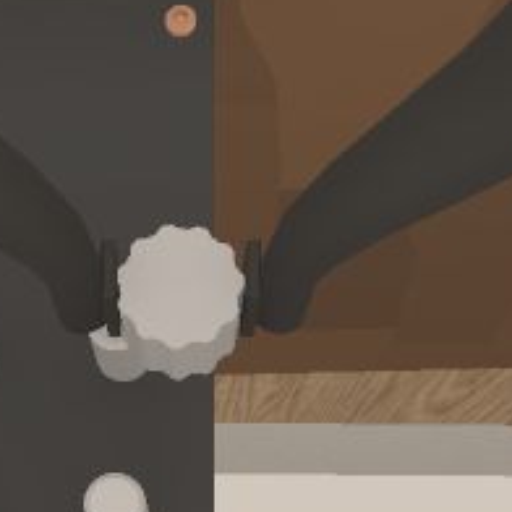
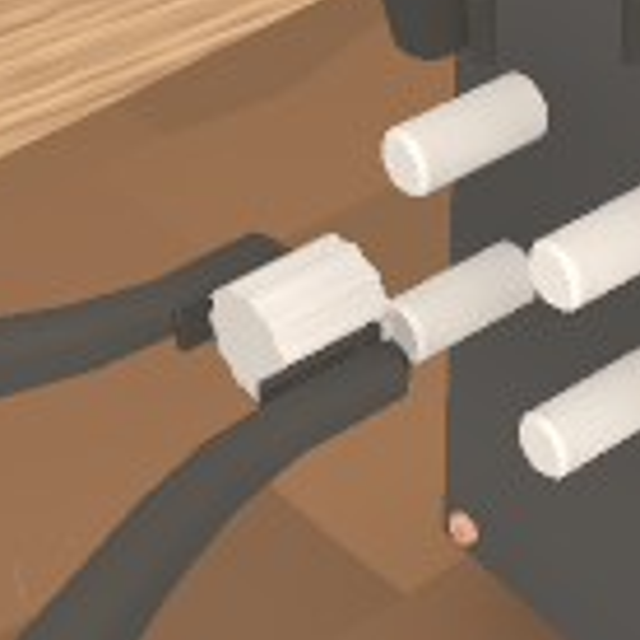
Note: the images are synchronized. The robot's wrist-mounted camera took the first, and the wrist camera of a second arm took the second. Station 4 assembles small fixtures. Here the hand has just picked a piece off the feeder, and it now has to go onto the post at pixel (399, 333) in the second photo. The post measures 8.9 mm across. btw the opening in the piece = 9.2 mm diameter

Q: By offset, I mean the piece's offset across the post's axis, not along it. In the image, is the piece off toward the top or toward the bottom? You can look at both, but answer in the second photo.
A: Top

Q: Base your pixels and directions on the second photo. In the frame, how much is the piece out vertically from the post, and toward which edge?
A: 7 mm, toward the top edge

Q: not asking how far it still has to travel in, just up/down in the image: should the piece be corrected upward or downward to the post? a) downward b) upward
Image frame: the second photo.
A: a

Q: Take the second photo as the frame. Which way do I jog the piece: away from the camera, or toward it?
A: toward

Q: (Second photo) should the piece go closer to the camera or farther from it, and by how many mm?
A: closer to the camera, 6 mm
